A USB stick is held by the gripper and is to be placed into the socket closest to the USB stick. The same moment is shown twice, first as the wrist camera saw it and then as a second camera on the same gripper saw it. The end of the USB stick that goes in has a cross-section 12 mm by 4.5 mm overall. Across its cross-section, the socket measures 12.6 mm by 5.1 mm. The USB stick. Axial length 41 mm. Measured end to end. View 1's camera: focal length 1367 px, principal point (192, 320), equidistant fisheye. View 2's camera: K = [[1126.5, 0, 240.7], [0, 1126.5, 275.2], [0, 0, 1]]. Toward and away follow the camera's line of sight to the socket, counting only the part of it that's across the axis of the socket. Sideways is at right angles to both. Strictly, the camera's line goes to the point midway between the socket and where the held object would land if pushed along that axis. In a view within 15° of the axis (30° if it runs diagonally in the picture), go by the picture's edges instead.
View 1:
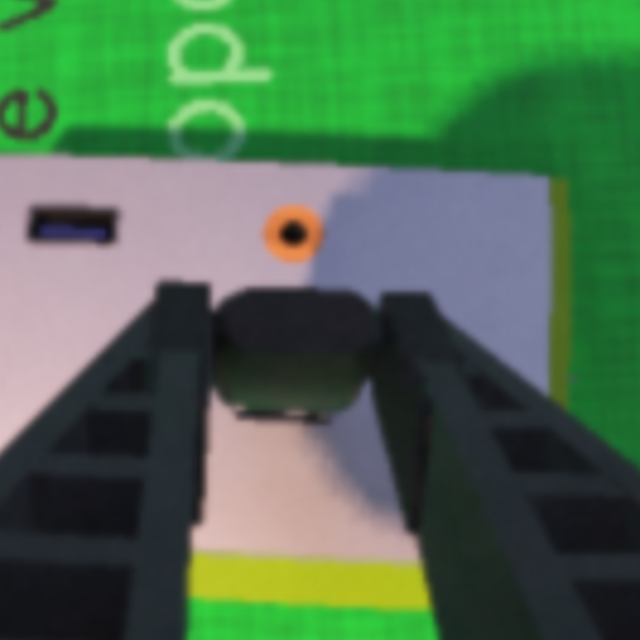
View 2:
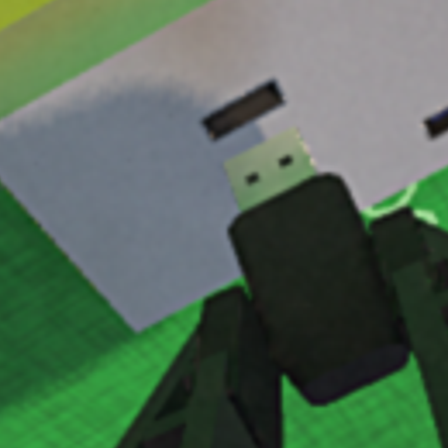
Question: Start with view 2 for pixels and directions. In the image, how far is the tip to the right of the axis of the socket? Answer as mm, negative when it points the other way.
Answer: 0.0
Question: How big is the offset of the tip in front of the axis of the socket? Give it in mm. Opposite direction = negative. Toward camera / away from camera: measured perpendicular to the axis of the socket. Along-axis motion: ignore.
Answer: 1.2
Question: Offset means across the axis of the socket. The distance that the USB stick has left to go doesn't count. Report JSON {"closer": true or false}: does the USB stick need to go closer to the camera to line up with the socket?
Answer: {"closer": false}
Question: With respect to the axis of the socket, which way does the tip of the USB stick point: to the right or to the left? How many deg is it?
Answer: Right, 3 deg
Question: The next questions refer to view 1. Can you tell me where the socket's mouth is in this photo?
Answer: (284, 400)
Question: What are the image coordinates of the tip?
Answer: (282, 394)
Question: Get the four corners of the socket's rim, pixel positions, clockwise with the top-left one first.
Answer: (239, 379), (332, 384), (330, 421), (237, 416)
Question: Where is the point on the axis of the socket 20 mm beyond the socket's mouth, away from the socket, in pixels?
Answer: (282, 373)
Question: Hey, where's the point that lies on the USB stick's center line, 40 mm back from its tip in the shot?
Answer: (299, 322)
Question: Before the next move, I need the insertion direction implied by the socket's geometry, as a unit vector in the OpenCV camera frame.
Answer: [0.08, 0.22, 0.97]
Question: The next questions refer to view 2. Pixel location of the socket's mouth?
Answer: (242, 111)
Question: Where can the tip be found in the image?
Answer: (263, 152)
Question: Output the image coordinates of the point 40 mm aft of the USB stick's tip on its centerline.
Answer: (353, 368)
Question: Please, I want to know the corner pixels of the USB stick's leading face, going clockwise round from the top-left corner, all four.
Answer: (221, 162), (295, 124), (306, 143), (233, 180)
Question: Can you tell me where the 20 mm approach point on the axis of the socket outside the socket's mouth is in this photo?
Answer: (286, 196)
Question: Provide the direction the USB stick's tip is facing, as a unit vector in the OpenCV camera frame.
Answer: [-0.26, -0.73, 0.63]
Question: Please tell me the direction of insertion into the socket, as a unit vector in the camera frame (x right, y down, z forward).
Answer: [-0.31, -0.70, 0.65]
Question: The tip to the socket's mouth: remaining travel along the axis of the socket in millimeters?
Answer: 11.3 mm
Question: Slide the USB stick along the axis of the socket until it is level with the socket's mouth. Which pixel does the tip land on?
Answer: (240, 106)
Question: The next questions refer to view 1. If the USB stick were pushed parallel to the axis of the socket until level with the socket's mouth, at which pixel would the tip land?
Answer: (284, 408)
